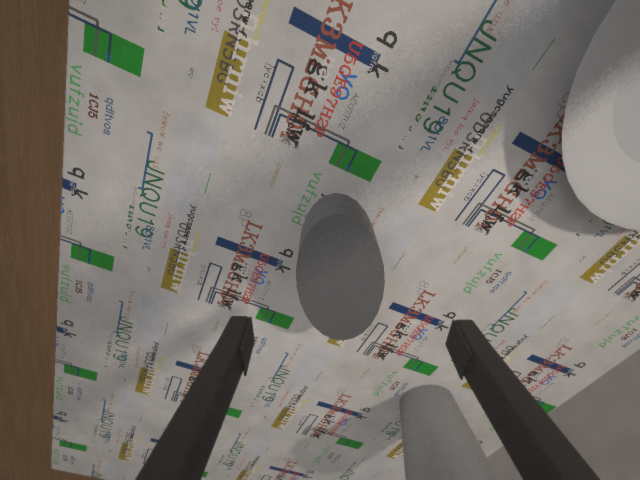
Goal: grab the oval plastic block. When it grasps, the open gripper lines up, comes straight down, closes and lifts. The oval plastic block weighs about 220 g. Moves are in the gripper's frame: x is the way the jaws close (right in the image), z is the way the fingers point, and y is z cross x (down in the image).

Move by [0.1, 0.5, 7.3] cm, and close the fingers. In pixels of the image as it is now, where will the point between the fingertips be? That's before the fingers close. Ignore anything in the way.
[344, 258]

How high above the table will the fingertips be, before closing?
4.6 cm

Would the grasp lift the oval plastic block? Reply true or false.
false
